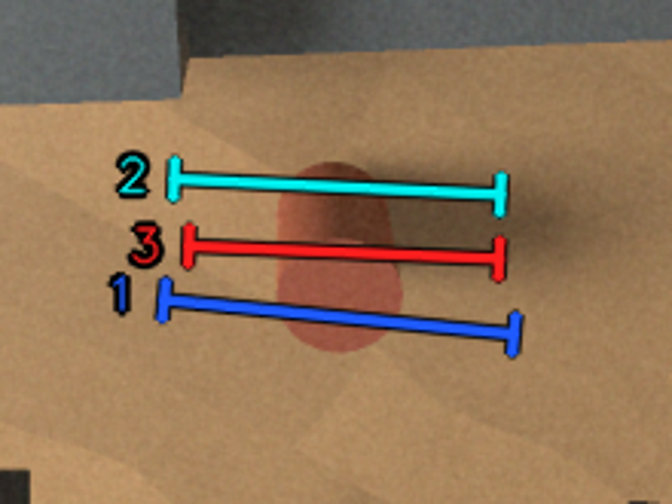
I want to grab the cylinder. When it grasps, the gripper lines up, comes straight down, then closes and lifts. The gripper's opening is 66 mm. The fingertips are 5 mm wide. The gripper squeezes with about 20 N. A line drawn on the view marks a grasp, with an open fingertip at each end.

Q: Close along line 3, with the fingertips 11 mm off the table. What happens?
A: It's held firmly, and lifts cleanly.
